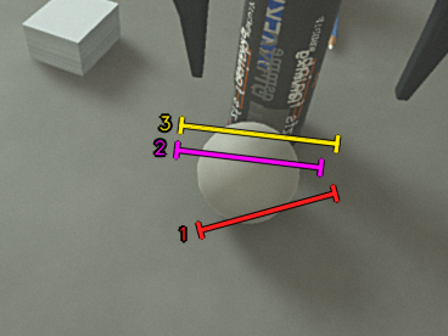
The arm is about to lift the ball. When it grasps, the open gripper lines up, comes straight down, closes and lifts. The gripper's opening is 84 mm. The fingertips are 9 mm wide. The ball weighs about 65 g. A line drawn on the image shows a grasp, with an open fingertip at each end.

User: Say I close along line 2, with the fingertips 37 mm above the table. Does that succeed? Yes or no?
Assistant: Yes
